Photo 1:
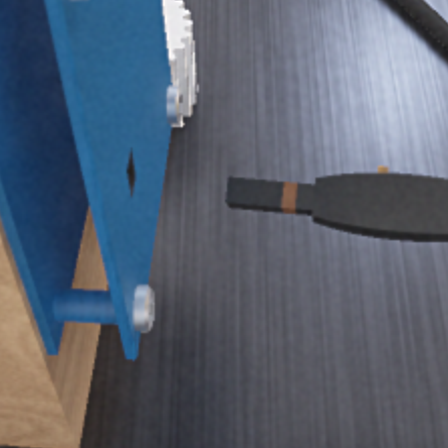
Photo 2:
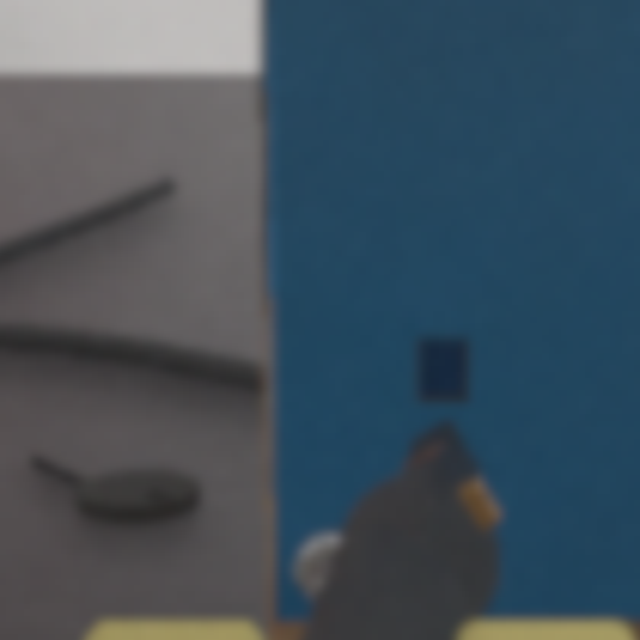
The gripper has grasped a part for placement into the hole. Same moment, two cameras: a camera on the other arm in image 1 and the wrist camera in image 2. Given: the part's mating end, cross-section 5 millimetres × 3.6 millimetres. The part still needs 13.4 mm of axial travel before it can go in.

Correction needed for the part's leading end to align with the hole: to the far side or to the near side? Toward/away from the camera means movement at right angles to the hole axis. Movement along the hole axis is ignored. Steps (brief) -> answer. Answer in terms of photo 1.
Photo 1: tip at (228, 192), hole at (131, 173)
Photo 2: tip at (447, 452), hole at (443, 371)
Let g be the gap along the axis, d the offset away from photo 1's camera, and s the offset downward in photo 1
s ≈ 2.4 mm
In photo 1 it looks 13.7 mm out along the axis: 0.98 g + 0.18 d = 13.7
In photo 2 it looks 6.7 mm out along the axis: 0.23 g + 0.76 d + 0.61 s = 6.7
Solving: g = 13.5 mm, d = 2.8 mm
Answer: Near side
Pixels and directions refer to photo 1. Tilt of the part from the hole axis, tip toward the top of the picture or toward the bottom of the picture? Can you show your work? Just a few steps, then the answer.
Tip at (228, 192)
30 mm back along its center line: (442, 211)
If it were straight, that would be at (442, 195)
The difference has a component of 15.8 px toward the bottom of the picture
At about 7.2 px/mm, that's 15.8 / 7.2 = 2.2 mm
Its rear end leans asin(2.2 / 30) = 4° that way, so its tip points toward the top of the picture
Answer: Up
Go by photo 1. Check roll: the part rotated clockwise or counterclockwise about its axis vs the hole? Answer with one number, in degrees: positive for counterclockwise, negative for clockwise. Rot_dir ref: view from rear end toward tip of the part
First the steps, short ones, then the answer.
Across its tip, its midline runs from (227, 205) to (230, 180)
Matched to the hole, that would run from (226, 202) to (230, 183)
So it's rolled about 31° counterclockwise
Answer: 31
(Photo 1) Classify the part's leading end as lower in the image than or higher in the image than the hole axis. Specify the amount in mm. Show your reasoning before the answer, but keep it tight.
Tip at (228, 192), hole at (131, 173)
Gap along the axis ≈ 13.4 mm
Pushed straight in, it lands at (134, 190)
Its miss has a component of 16.8 px toward the bottom of the picture
Scale that way ≈ 7.13 px/mm
Offset = 16.8 / 7.13 = 2.4 mm
Answer: 2.4 mm lower
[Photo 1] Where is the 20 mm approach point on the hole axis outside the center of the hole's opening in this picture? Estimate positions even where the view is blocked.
(275, 176)
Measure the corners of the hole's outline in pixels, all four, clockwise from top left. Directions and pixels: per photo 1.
(131, 149), (135, 176), (131, 197), (127, 171)
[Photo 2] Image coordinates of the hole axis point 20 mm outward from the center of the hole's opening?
(446, 429)
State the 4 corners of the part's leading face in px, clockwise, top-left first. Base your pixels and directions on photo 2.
(413, 437), (450, 416), (481, 467), (444, 487)
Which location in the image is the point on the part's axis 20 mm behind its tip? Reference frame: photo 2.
(427, 528)
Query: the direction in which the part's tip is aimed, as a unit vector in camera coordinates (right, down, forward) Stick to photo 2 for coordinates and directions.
[0.09, -0.21, 0.97]
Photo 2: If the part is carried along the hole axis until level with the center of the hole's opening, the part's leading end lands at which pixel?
(445, 411)
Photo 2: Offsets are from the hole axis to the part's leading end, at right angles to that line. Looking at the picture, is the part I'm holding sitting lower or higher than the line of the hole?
lower
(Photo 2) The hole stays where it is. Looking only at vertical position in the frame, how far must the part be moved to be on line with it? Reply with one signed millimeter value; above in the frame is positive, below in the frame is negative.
+3.7 mm
